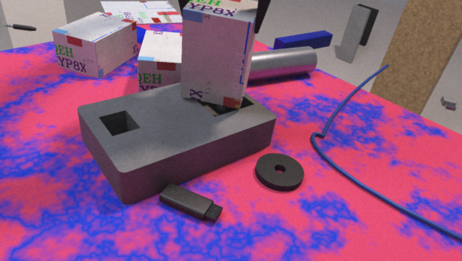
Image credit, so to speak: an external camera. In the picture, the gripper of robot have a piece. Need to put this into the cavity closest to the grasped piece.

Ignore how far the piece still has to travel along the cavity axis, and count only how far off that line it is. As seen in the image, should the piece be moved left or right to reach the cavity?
Right

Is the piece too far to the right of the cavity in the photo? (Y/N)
N

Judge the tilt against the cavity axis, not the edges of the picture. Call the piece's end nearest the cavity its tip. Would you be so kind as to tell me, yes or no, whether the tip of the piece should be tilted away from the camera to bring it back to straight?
No

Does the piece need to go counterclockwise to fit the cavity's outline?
No

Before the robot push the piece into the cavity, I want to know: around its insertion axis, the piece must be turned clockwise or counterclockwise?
Clockwise

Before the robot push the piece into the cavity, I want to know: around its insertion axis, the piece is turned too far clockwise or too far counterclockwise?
Too far counterclockwise
